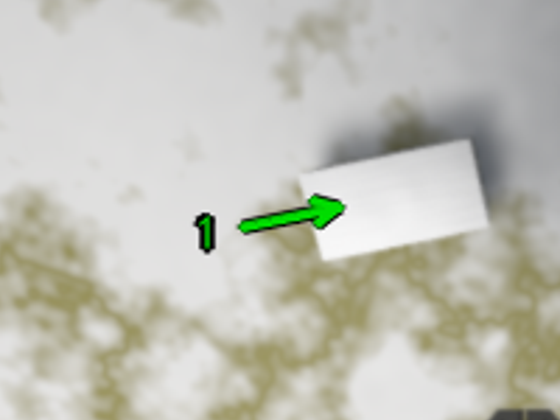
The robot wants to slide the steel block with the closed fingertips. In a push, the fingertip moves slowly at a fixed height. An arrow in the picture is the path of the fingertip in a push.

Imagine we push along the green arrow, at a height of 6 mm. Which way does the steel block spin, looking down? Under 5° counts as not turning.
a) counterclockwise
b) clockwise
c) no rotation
c
